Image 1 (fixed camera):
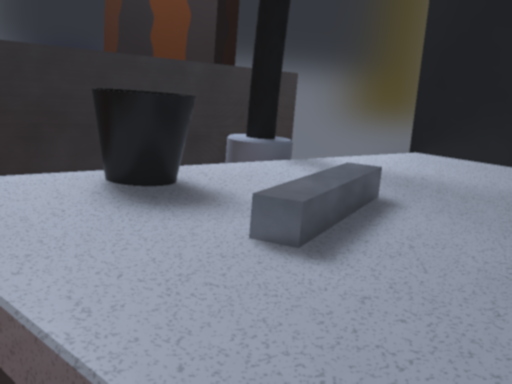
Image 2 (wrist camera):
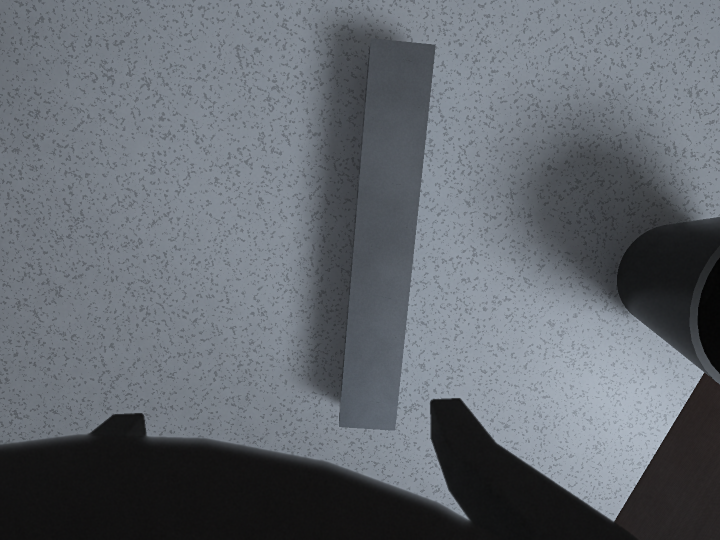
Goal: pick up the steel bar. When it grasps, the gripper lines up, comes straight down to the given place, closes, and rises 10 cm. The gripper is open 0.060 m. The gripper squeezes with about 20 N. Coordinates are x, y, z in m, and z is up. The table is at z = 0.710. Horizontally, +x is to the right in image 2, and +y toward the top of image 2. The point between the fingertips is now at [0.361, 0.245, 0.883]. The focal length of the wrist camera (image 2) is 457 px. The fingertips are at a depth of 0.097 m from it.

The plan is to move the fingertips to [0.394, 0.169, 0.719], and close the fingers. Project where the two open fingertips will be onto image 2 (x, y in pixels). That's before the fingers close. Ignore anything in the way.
[332, 407] and [433, 402]

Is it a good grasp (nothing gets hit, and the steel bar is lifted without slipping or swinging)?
No

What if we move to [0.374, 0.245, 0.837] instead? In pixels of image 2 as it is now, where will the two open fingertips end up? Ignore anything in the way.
[253, 356] and [446, 347]

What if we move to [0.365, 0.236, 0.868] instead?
[192, 436] and [436, 424]

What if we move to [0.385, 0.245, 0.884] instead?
[260, 436] and [545, 422]

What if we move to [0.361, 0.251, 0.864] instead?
[176, 372] and [417, 361]

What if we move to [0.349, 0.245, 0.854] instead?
[149, 378] and [369, 368]

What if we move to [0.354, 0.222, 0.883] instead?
[123, 528] and [397, 514]
